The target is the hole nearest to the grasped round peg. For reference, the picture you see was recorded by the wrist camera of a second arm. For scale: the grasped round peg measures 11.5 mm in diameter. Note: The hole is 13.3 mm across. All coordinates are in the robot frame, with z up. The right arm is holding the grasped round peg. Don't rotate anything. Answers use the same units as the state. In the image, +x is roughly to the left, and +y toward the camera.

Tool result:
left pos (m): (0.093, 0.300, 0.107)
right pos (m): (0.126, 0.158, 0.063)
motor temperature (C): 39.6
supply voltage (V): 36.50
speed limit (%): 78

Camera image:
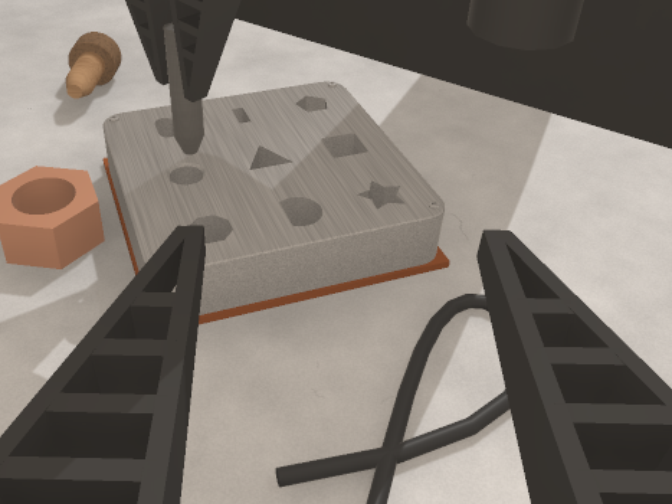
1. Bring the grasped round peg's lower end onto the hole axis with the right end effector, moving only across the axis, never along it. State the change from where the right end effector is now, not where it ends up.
(0.002, -0.001, 0.000)
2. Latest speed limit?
78%
